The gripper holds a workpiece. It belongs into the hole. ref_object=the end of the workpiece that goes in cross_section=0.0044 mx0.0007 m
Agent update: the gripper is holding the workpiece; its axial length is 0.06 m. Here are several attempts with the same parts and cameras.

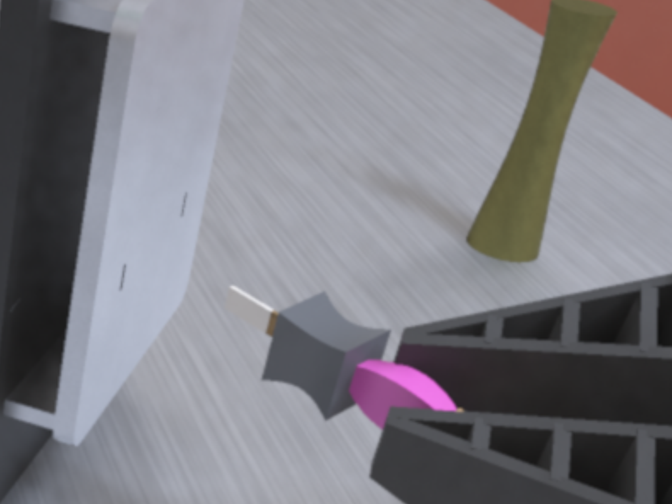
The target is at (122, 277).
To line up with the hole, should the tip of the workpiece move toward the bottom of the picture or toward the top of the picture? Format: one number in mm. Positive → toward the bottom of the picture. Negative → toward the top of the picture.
1.5

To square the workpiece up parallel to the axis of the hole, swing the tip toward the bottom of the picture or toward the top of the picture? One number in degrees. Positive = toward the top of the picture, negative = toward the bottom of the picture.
-14
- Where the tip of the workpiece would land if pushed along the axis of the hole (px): (129, 270)

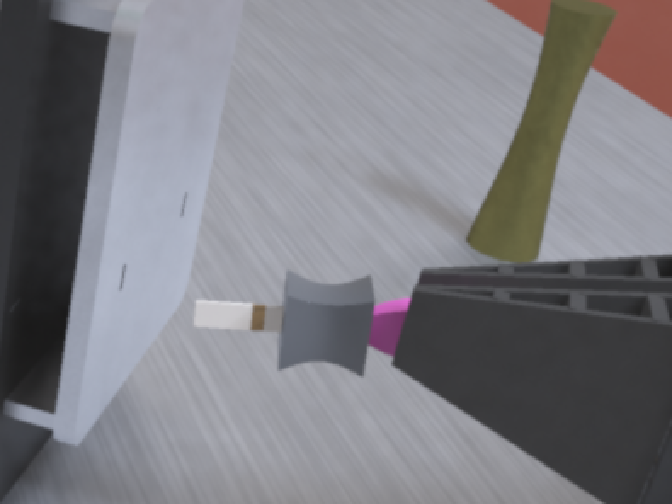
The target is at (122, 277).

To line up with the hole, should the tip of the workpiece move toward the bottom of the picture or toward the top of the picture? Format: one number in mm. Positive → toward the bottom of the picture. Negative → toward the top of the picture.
-2.6

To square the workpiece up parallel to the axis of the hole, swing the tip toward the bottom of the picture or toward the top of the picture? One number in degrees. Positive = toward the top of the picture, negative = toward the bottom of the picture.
11
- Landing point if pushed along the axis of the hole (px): (112, 290)

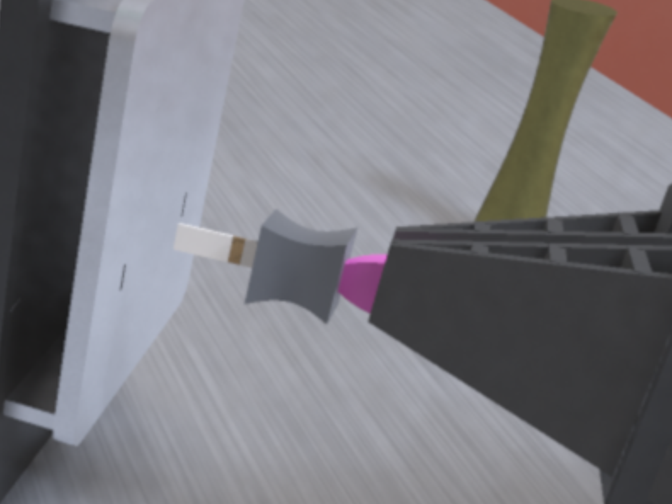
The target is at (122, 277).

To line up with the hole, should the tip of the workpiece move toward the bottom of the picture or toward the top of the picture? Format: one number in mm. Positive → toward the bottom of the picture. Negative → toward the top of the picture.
8.9

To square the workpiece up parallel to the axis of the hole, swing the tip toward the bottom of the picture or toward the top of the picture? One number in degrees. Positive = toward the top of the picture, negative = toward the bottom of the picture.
1
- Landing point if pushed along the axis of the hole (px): (132, 224)

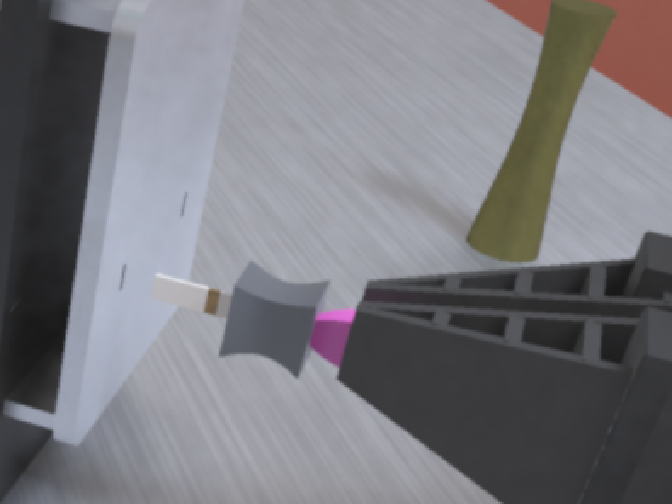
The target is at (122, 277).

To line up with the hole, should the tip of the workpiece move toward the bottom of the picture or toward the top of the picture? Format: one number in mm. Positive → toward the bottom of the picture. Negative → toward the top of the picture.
0.0

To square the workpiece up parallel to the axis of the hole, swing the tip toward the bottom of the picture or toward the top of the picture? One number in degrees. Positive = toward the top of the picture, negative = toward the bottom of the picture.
0
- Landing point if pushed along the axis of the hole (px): (122, 277)

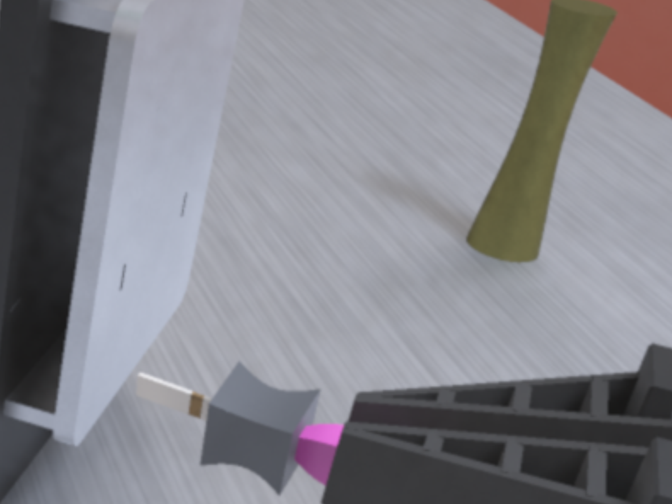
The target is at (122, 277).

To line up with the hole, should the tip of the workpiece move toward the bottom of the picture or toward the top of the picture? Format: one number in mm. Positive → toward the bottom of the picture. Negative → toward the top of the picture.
-16.3

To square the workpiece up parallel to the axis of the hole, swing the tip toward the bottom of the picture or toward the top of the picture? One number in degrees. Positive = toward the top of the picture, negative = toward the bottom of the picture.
-3
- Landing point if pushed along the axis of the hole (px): (79, 367)
